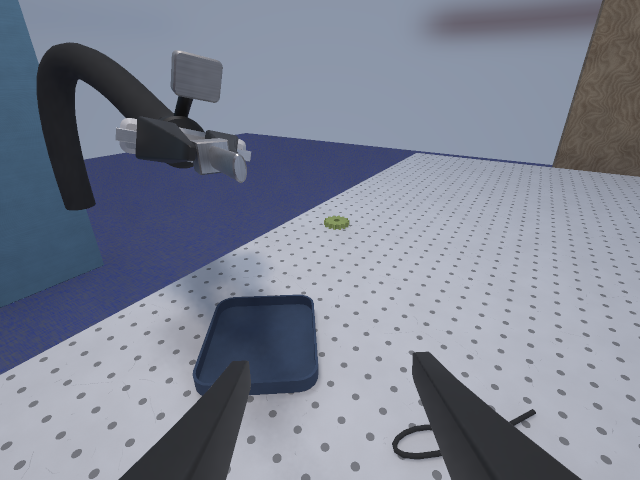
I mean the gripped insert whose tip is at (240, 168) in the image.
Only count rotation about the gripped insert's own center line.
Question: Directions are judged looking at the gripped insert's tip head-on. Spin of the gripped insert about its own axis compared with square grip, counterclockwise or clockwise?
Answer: counterclockwise
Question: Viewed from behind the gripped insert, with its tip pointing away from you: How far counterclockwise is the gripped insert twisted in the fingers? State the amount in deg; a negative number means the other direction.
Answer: -15
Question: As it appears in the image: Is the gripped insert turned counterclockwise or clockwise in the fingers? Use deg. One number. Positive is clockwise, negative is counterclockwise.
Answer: -15
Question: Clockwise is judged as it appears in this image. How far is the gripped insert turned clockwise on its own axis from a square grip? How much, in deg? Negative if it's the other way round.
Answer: -15
